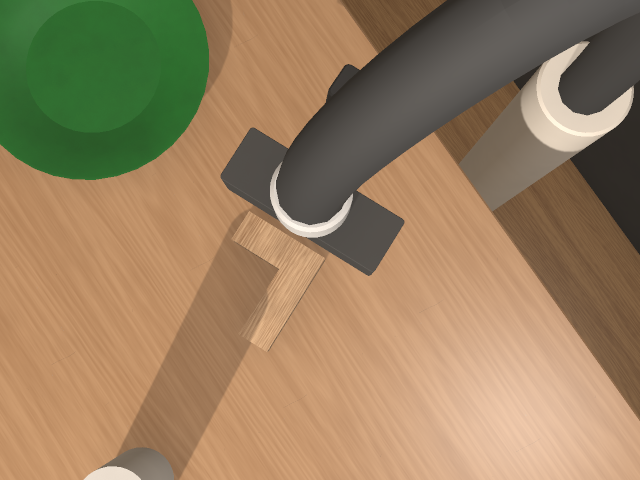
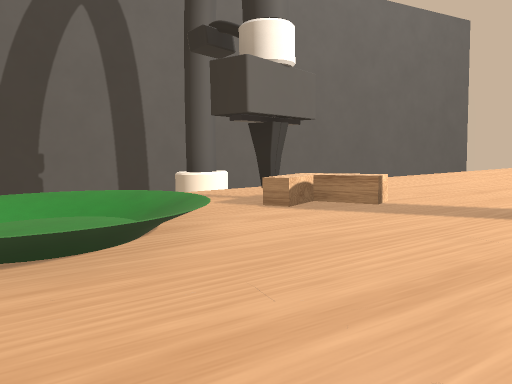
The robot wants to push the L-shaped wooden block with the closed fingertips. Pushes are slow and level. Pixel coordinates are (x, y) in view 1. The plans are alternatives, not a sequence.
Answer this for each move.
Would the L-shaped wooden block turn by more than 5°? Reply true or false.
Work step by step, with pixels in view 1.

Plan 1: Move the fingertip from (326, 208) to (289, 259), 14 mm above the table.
Center of mass: (276, 277)
Looking along the push, its line passes 1 mm right of the center of mass.
That leaves almost no lever to turn it.
Answer: false

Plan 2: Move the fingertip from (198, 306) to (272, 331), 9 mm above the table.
Center of mass: (276, 277)
Looking along the push, its line passes 47 mm right of the center of mass.
Pushing on the right turns it counterclockwise.
Answer: true

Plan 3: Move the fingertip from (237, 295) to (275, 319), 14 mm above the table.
Center of mass: (276, 277)
Looking along the push, its line passes 32 mm right of the center of mass.
Pushing on the right turns it counterclockwise.
Answer: true

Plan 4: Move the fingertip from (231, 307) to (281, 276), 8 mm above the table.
Center of mass: (276, 277)
Looking along the push, its line passes 1 mm right of the center of mass.
The fingertip meets that side 64° from head-on, so it slides along it, and the force ends up right of the center of mass.
That turns it counterclockwise.
Answer: true

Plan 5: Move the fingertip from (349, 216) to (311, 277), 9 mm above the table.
Center of mass: (276, 277)
Looking along the push, its line passes 26 mm left of the center of mass.
Pushing on the left turns it clockwise.
Answer: true

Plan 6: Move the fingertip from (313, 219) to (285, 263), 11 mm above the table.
Center of mass: (276, 277)
The line of the push goes through the center of mass.
That leaves almost no lever to turn it.
Answer: false

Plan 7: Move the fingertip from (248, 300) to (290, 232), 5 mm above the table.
Center of mass: (276, 277)
Looking along the push, its line passes 12 mm left of the center of mass.
Pushing on the left turns it clockwise.
Answer: true

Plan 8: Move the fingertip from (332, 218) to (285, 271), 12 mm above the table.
Center of mass: (276, 277)
Looking along the push, its line passes 2 mm left of the center of mass.
That leaves almost no lever to turn it.
Answer: false
